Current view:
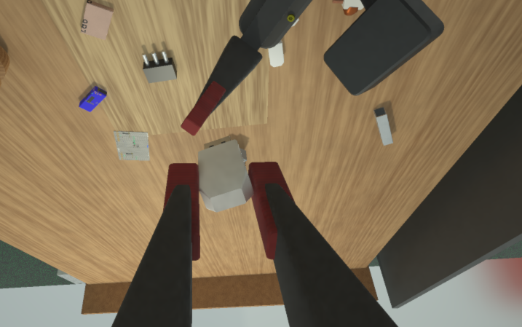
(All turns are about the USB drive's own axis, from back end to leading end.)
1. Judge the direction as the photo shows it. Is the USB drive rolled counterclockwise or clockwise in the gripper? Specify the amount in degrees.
Counterclockwise, 19.0 degrees
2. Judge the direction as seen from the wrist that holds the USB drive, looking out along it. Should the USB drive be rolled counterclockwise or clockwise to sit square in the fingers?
Clockwise
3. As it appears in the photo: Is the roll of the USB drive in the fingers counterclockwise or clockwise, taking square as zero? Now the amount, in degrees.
Counterclockwise, 19.0 degrees
